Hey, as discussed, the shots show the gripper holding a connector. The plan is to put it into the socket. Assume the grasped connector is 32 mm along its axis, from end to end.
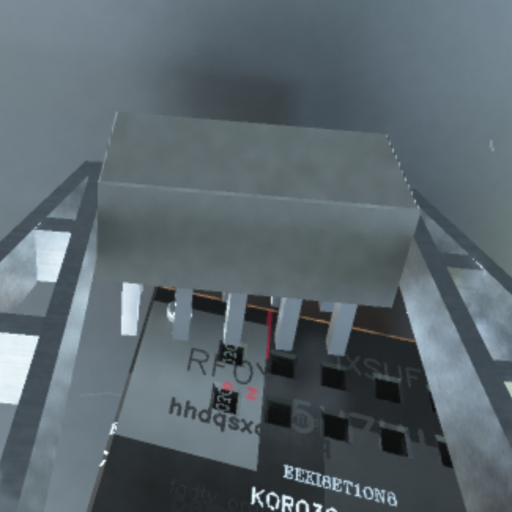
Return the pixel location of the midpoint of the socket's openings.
(335, 399)
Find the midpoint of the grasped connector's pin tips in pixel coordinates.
(230, 316)
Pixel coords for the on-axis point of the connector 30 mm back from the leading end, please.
(252, 167)
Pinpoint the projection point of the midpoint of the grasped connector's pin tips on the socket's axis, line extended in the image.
(340, 382)
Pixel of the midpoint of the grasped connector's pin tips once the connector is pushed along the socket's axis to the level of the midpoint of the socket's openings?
(228, 333)
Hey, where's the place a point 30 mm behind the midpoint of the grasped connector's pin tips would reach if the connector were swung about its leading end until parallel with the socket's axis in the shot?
(252, 164)
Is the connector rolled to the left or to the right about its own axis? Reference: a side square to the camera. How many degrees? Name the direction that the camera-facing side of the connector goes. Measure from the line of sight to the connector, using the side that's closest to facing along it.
right, 8.2 deg
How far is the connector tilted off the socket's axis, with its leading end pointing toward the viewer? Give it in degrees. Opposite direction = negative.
-1.4
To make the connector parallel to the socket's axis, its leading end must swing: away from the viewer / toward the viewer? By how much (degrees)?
toward, 1.4 deg
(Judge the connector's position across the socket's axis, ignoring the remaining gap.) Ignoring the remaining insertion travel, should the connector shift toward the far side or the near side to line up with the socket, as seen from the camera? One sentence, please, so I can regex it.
It should shift toward the near side.
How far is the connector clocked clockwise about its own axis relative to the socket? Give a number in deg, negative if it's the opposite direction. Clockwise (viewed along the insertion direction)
-8.5
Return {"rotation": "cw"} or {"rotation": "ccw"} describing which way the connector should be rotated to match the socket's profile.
{"rotation": "cw"}
